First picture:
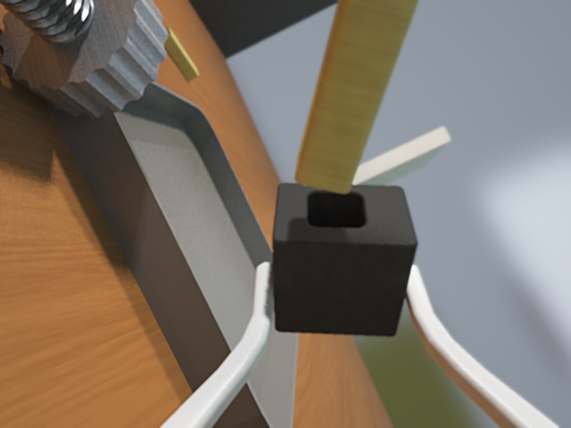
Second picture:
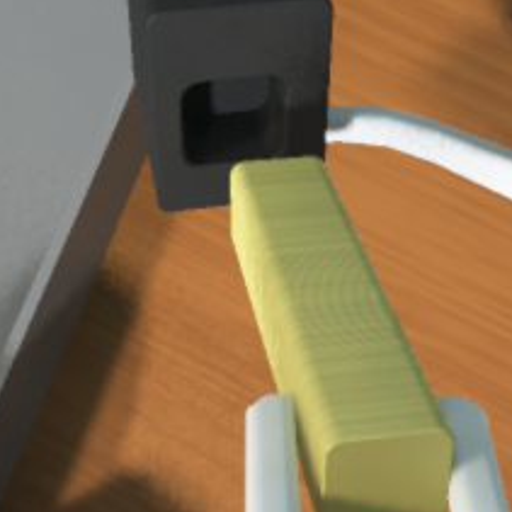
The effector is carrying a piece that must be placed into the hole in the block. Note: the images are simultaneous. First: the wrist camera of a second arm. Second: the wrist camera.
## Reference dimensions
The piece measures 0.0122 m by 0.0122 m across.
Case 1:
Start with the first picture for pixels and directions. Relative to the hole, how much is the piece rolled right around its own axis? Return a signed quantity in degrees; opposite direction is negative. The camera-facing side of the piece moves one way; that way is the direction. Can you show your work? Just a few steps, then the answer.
Across its leading end, its midline runs from (295, 168) to (348, 180)
Matched to the hole, that would run from (295, 169) to (348, 180)
So it's rolled about 2° left
=> -2
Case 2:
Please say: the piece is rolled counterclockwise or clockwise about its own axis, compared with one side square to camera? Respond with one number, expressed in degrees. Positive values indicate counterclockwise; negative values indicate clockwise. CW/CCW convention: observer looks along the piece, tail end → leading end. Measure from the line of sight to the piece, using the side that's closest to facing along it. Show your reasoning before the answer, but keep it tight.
Across its leading end, its midline runs from (295, 168) to (348, 180)
Square to the camera, that would run from (295, 166) to (348, 182)
So it's rolled about 8° counterclockwise
=> 8
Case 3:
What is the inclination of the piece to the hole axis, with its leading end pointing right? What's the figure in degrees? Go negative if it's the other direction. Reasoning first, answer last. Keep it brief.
Leading end at (322, 174)
30 mm back along its center line: (364, 38)
If it were straight, that would be at (330, 35)
The difference has a component of 34.4 px right
At about 5.55 px/mm, that's 34.4 / 5.55 = 6.2 mm
Its tail end leans asin(6.2 / 30) = 12° that way, so its leading end points left
=> -12
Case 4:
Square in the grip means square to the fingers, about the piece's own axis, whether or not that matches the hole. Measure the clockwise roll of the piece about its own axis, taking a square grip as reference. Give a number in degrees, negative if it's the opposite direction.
-1
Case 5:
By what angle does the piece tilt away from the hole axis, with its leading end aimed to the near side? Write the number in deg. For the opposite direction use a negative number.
1
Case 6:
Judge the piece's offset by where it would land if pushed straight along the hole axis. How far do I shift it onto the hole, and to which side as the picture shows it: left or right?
3.7 mm to the right
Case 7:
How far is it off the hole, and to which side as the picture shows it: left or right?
3.7 mm to the left
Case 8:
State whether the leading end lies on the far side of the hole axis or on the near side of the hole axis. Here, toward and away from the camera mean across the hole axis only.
Near side
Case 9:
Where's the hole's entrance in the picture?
(335, 208)
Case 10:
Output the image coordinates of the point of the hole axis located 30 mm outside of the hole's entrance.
(345, 91)
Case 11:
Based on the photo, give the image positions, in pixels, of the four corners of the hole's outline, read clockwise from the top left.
(307, 191), (362, 192), (367, 227), (306, 225)
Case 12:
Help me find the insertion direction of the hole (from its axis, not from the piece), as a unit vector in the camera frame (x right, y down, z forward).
[0.00, 0.79, 0.62]
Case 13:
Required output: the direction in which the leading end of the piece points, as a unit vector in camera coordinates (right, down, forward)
[-0.21, 0.77, 0.60]
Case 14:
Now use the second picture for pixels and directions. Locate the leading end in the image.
(277, 200)
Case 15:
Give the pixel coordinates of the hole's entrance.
(234, 123)
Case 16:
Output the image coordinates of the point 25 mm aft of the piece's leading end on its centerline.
(317, 305)
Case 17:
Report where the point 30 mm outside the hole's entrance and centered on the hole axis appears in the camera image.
(277, 277)
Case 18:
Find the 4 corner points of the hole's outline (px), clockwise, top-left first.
(181, 86), (286, 75), (284, 158), (185, 169)
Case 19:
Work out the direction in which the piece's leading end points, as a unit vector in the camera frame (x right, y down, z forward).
[-0.16, -0.49, 0.86]
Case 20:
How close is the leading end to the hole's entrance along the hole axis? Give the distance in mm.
12.0 mm
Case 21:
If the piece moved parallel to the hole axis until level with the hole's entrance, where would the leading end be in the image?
(260, 143)
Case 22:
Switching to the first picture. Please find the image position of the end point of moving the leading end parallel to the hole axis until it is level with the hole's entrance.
(319, 216)
